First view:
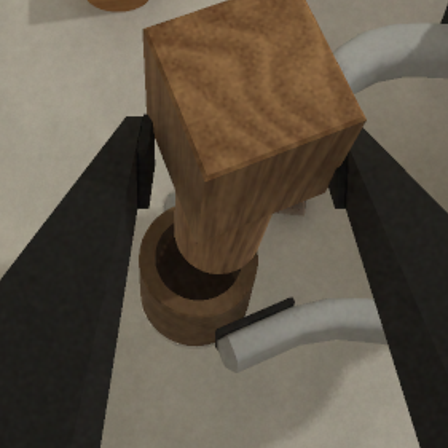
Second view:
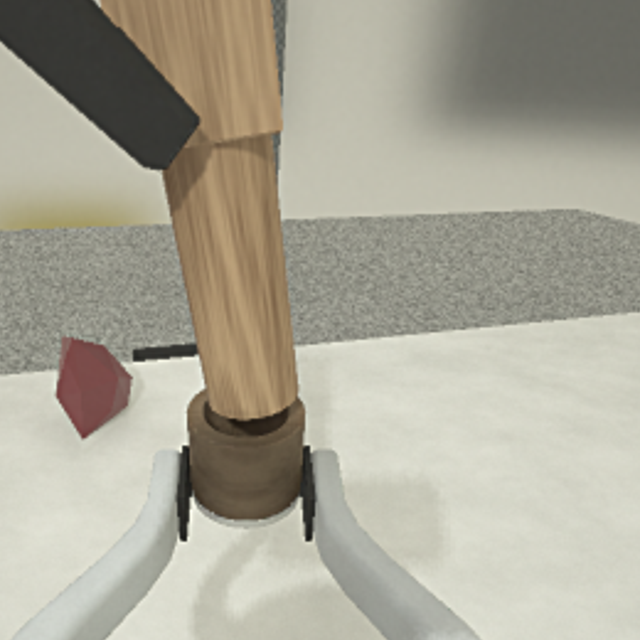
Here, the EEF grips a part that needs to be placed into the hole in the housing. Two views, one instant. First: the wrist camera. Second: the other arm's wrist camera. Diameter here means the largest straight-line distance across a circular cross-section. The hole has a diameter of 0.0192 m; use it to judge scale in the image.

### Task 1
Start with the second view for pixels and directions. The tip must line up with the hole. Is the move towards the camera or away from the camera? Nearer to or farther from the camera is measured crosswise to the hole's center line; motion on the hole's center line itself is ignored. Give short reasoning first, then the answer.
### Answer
The second view: tip at (253, 393), hole at (246, 410)
The first view: tip at (218, 229), hole at (198, 256)
Let g be the gap along the axis, d the offset away from the second view's camera, and s the offset to the right in the second view
s ≈ 1.5 mm
In the second view it looks 3.4 mm out along the axis: 0.81 g + 0.59 d = 3.4
In the first view it looks 3.6 mm across the axis (right is positive): -0.89 d - 0.46 s = 3.6
Solving: g = 7.7 mm, d = -4.8 mm
Answer: Away
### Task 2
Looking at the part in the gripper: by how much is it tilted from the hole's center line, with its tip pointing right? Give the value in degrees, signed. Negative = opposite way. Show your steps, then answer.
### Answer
Tip at (253, 393)
50 mm back along its center line: (212, 128)
If it were straight, that would be at (255, 129)
The difference has a component of 43.8 px left
At about 6.28 px/mm, that's 43.8 / 6.28 = 7.0 mm
Its rear end leans asin(7.0 / 50) = 8° that way, so its tip points right
Answer: +8
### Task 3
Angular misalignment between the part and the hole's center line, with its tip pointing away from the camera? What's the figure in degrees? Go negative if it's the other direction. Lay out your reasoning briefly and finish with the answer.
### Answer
If it were straight, the part would be seen about 55° from end-on
It's seen about 59° from end-on
Its rear end leans 59 - 55 = 4° away from the camera, so its tip points towards the camera
Answer: -4
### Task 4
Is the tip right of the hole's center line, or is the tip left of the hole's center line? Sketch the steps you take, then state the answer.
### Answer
Tip at (253, 393), hole at (246, 410)
Gap along the axis ≈ 7.8 mm
Pushed straight in, it lands at (253, 423)
Its miss has a component of 6.9 px right
Scale that way ≈ 4.61 px/mm
Offset = 6.9 / 4.61 = 1.5 mm
Answer: Right
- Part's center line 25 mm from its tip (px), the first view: (225, 197)
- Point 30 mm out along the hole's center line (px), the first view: (204, 199)
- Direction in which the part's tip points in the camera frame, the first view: [-0.04, 0.47, 0.88]
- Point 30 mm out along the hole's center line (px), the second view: (246, 281)
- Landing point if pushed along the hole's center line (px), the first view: (216, 242)
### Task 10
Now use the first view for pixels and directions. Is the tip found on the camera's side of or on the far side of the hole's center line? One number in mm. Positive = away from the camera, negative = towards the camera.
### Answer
+3.7
